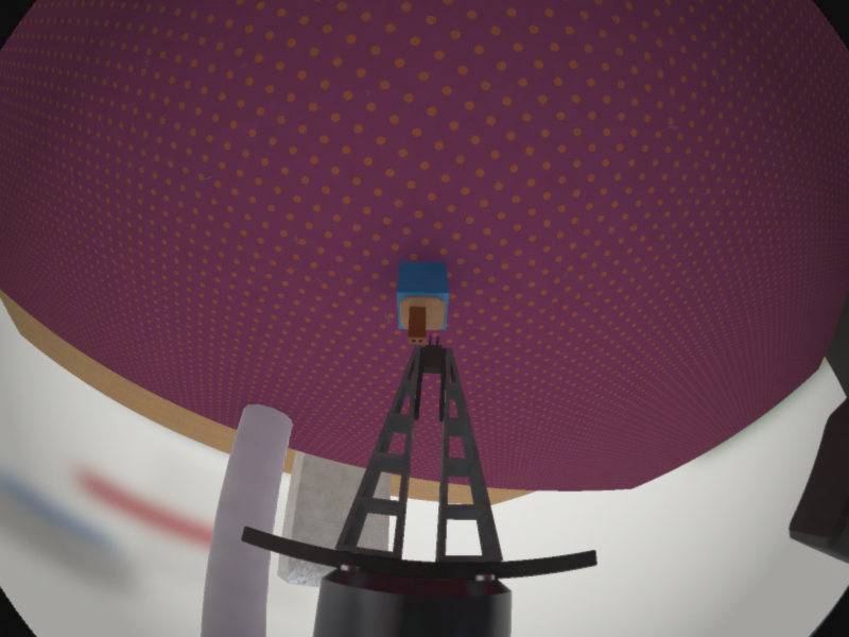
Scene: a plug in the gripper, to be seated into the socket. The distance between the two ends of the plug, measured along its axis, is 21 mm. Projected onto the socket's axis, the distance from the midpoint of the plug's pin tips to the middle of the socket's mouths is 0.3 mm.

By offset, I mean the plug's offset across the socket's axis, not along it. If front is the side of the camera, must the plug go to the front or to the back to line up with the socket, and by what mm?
To the back, 3.8 mm.
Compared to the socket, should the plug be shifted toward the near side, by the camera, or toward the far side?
Toward the far side, 3.8 mm.
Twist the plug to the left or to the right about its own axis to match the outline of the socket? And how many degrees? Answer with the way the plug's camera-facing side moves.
Can't tell exactly from this view: somewhere between 26 deg left and 15 deg right. A closer look or another angle would help.
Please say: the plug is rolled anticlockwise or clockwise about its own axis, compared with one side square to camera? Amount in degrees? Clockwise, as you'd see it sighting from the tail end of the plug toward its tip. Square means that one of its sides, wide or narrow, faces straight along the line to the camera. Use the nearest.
Hard to tell from this view: probably between 24 deg clockwise and 18 deg anticlockwise. A closer look or another angle would help.
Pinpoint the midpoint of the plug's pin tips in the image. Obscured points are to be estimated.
(434, 336)
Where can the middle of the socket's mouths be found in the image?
(417, 341)
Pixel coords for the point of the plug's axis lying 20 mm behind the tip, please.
(432, 368)
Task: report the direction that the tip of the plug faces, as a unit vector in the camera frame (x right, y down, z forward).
[0.07, -0.68, 0.73]
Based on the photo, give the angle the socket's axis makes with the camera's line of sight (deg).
50 deg
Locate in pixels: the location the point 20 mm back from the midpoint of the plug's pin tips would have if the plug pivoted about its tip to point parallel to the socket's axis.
(435, 370)
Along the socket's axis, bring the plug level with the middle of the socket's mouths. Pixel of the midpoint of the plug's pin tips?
(434, 335)
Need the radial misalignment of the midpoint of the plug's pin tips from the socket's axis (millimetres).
9.2 mm
